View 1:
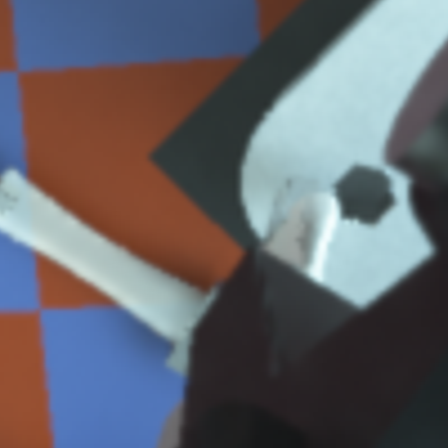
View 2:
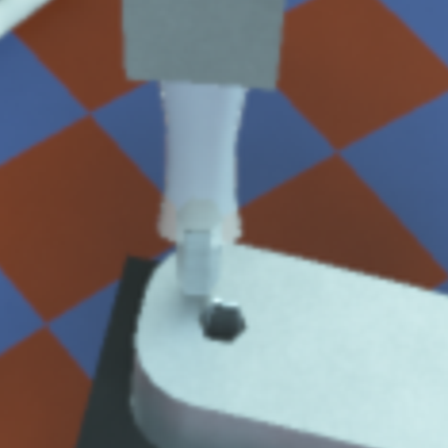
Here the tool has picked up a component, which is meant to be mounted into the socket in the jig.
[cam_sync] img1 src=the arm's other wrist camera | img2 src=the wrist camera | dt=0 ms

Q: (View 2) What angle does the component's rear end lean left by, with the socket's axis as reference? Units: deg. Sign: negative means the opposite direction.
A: +3

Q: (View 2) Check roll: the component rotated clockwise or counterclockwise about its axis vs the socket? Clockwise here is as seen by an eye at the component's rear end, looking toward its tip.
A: Counterclockwise

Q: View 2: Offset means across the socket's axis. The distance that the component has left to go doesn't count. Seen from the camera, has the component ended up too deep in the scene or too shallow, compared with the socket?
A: Too deep

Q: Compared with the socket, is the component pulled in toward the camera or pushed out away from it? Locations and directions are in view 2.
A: Pushed out

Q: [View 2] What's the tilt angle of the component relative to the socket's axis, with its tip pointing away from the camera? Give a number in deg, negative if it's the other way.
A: +3

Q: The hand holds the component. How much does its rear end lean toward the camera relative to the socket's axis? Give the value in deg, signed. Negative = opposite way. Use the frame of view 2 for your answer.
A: +3

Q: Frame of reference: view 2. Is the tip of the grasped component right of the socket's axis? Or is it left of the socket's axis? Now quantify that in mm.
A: 3.6 mm left

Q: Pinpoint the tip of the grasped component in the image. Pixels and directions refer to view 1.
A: [303, 202]

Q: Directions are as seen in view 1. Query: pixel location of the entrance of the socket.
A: [364, 195]

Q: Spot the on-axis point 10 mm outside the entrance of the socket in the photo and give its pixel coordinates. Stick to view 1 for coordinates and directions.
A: [363, 214]

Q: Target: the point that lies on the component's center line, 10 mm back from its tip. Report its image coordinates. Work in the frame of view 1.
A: [298, 232]

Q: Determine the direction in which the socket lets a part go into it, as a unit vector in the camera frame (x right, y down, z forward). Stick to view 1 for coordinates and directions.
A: [0.06, -0.01, 1.00]

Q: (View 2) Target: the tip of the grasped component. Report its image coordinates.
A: [197, 279]

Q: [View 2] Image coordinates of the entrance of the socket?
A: [222, 322]

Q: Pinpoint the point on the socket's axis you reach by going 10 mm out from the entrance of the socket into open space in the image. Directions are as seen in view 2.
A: [231, 279]

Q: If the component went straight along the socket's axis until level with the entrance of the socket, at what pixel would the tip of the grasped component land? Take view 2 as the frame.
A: [195, 289]

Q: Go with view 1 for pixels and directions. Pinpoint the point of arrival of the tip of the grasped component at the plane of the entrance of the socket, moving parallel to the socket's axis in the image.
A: [304, 197]
